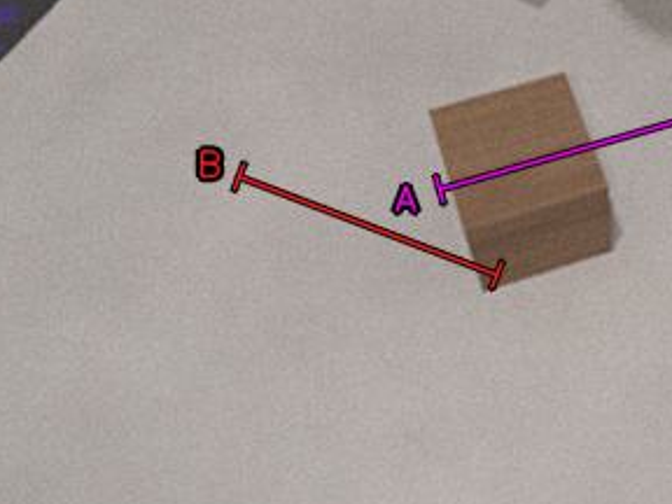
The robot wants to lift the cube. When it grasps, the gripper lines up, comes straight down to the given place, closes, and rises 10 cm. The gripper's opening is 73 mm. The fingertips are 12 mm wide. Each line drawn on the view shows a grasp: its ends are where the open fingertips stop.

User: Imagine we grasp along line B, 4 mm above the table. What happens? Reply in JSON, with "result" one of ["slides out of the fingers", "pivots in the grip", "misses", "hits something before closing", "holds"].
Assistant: {"result": "hits something before closing"}
